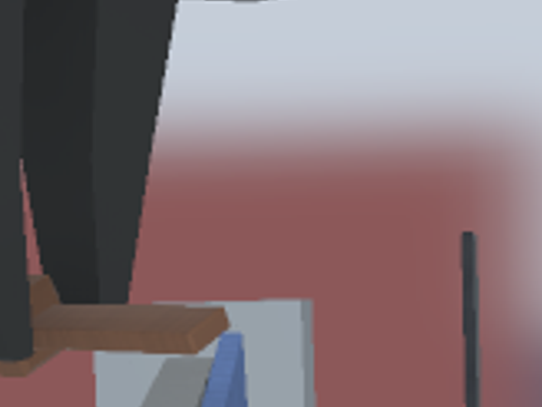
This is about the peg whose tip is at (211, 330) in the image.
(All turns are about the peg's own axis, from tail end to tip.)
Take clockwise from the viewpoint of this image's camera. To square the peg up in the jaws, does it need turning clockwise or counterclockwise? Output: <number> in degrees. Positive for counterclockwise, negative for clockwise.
-20

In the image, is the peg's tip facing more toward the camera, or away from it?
Toward

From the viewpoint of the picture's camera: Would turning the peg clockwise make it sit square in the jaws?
Yes
